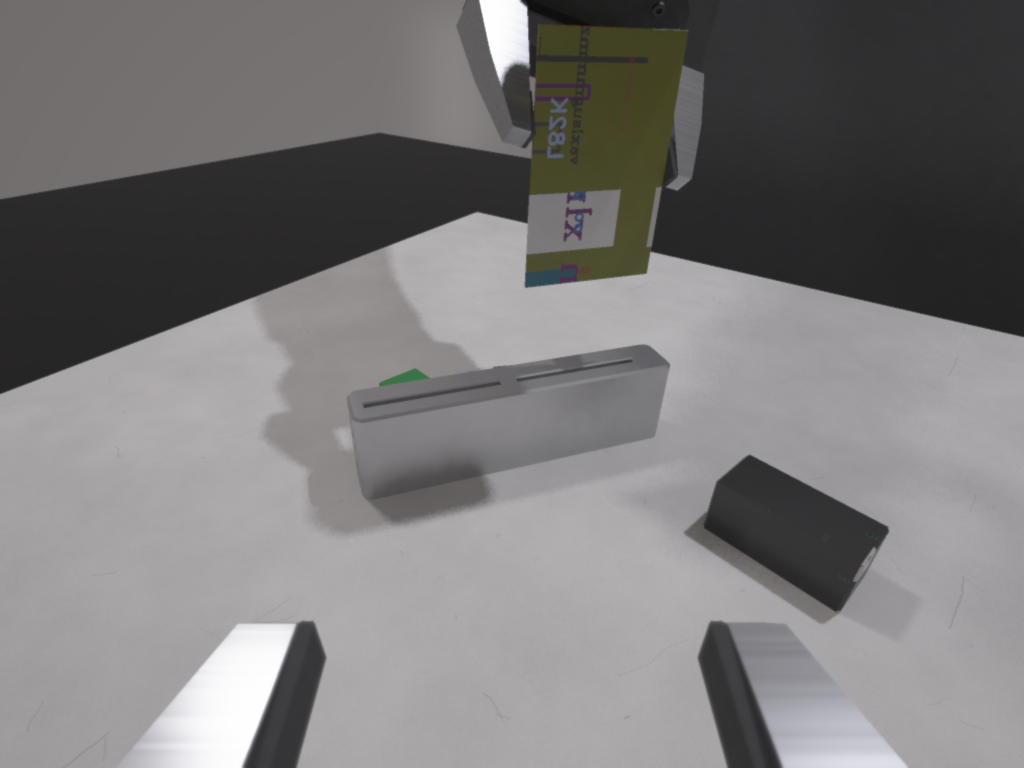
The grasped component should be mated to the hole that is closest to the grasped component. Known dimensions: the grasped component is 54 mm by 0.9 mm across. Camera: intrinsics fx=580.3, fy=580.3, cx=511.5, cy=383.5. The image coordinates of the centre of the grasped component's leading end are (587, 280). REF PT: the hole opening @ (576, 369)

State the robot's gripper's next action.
It's lined up and straight, so slide it straight in.
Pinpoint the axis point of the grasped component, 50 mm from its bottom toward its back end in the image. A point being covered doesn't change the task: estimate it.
(603, 147)
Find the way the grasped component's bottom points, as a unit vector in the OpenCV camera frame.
[-0.04, 0.84, 0.54]
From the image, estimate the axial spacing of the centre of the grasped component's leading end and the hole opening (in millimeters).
41 mm
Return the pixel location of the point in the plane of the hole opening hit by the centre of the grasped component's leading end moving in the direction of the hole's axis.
(577, 368)
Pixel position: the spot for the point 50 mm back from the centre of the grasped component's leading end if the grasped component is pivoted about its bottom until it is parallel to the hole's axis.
(602, 147)
